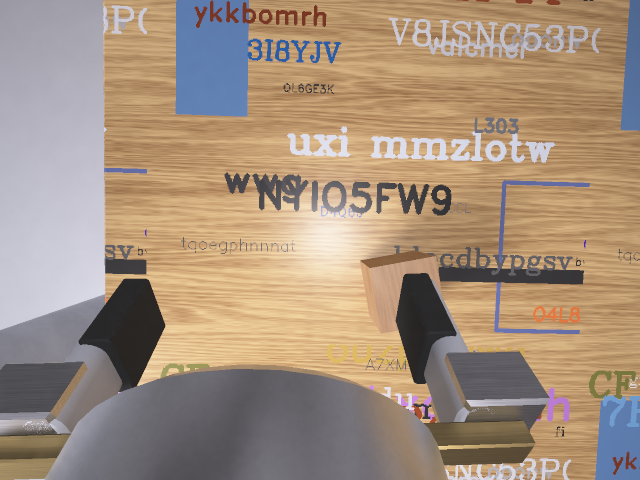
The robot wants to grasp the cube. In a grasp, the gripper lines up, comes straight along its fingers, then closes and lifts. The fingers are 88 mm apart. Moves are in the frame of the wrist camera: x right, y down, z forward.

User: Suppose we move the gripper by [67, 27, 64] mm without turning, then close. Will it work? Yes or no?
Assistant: No

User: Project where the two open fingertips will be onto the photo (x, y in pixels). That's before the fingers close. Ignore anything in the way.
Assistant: [334, 330] and [490, 326]

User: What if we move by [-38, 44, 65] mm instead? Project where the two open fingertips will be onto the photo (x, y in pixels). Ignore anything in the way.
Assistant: [146, 358] and [303, 354]

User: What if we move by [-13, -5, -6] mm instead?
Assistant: [110, 293] and [365, 288]

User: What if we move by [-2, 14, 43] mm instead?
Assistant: [196, 315] and [374, 311]

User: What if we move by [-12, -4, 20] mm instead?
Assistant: [152, 285] and [359, 281]

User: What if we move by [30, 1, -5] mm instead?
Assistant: [237, 309] and [486, 304]

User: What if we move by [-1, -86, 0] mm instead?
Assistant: [156, 67] and [397, 67]

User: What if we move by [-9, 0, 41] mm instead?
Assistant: [180, 287] and [360, 283]

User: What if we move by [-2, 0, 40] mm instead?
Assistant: [195, 287] and [376, 284]
